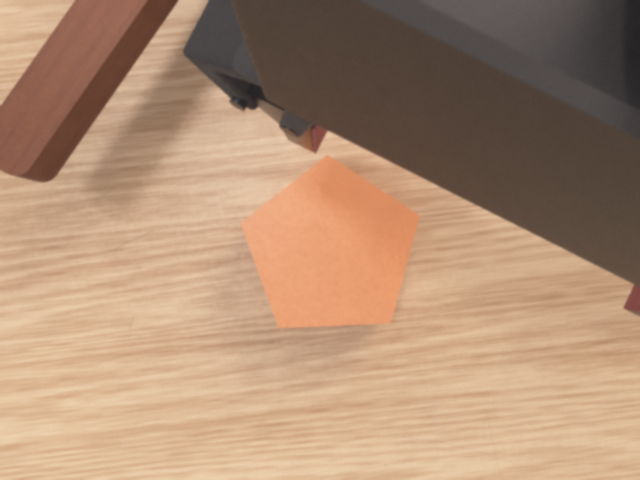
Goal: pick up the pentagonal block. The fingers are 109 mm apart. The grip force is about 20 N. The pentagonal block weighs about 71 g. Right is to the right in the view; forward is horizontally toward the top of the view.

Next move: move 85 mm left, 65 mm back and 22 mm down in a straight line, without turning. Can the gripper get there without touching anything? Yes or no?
Yes
